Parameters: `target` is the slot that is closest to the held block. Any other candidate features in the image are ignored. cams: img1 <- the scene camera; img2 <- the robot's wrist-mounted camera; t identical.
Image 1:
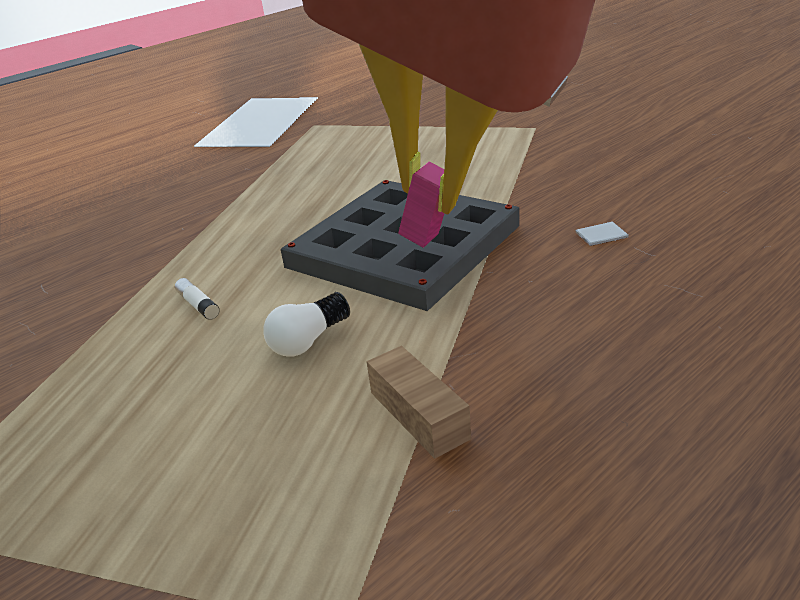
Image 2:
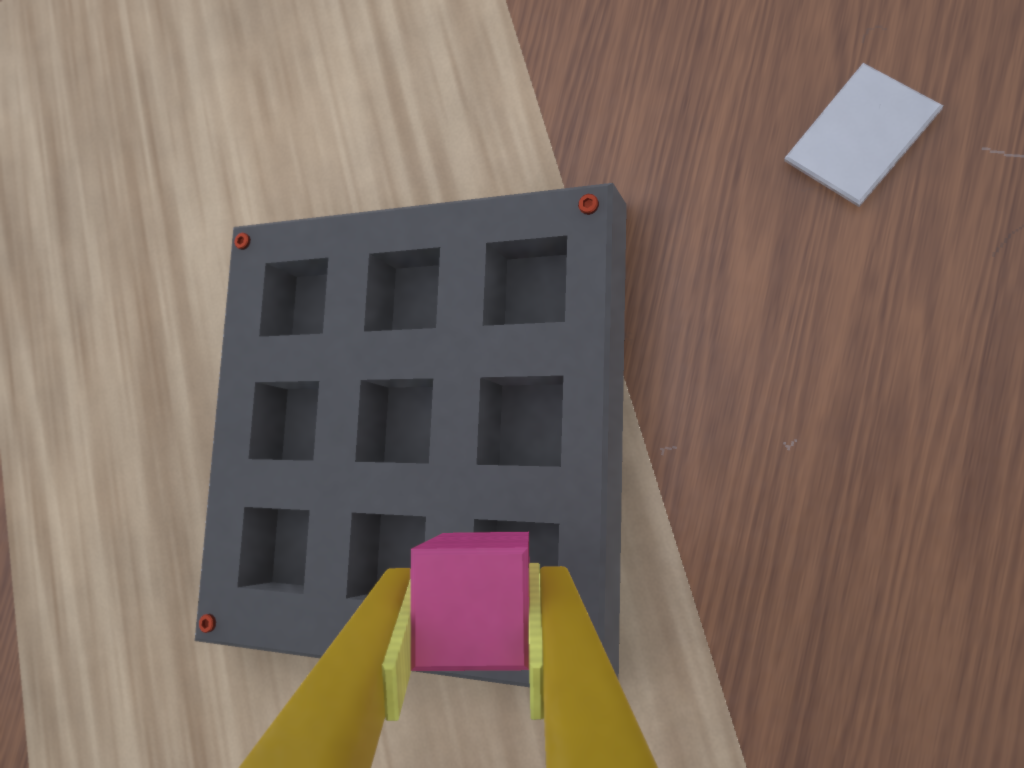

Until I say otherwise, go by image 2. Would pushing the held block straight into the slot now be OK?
No. Tilt the held block's rear end 5 degrees toward the top of the picture and 19 degrees to the far side, pivoting on its leading end. Twist it 3 degrees clockwise, as seen from its rear end. Then guide it straight in.
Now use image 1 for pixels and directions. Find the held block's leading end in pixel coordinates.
(418, 234)
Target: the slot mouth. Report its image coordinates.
(419, 260)
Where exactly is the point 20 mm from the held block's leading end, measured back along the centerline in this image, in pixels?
(425, 208)
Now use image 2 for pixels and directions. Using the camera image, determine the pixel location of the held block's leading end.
(486, 575)
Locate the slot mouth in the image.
(514, 568)
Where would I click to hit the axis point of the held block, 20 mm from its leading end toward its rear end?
(480, 588)
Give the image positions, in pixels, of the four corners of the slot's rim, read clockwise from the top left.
(474, 519), (559, 523), (556, 620), (470, 611)
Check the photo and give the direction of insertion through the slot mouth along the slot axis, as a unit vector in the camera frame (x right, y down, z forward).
[0.37, 0.15, 0.92]
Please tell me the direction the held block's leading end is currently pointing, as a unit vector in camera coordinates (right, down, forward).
[0.03, 0.14, 0.99]
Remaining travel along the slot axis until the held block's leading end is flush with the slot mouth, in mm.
18.4 mm
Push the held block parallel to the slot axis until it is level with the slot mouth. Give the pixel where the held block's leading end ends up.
(517, 568)
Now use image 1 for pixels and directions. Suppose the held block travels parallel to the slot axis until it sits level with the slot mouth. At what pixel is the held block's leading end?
(420, 261)
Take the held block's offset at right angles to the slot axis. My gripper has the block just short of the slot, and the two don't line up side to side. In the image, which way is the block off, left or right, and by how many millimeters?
Right, 0.7 mm
